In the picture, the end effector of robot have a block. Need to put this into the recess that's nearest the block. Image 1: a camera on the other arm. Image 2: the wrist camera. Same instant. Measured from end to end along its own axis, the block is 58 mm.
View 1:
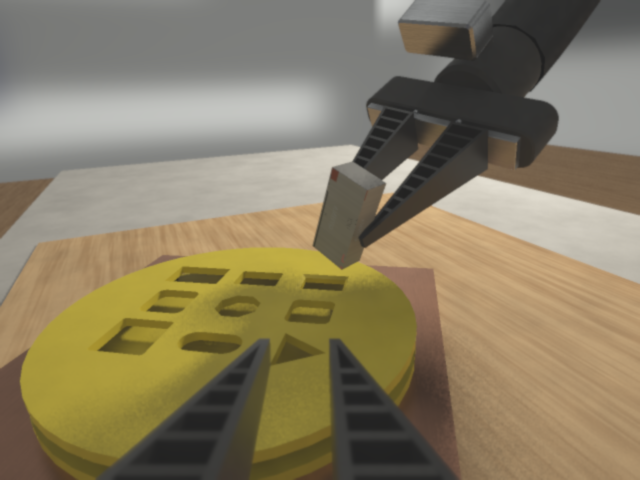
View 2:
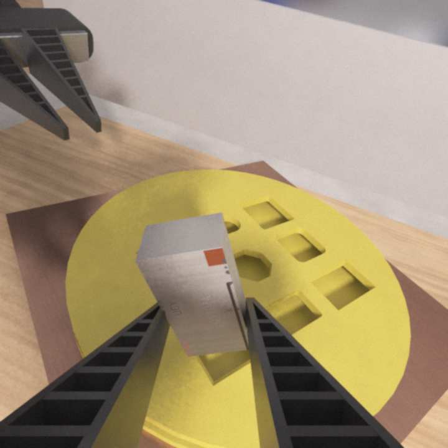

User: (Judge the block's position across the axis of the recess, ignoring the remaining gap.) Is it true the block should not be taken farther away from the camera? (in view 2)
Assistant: No

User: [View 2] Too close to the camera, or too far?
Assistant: Too close.

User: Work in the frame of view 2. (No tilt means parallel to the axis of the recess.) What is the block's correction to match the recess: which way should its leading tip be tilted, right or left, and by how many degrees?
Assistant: Left, 21 degrees

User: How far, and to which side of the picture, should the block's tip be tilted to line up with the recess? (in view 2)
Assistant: 21° to the left

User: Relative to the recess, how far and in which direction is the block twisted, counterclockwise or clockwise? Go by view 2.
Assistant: It's twisted 33° clockwise.

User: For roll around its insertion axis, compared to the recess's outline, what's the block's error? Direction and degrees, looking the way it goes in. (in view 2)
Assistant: Clockwise 33°

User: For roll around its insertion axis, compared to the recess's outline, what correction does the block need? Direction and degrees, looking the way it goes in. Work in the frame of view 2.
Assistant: Counterclockwise 33°

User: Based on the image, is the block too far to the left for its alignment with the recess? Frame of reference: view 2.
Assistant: Yes

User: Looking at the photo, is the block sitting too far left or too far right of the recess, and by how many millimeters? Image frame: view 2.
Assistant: Too far left, 6 mm
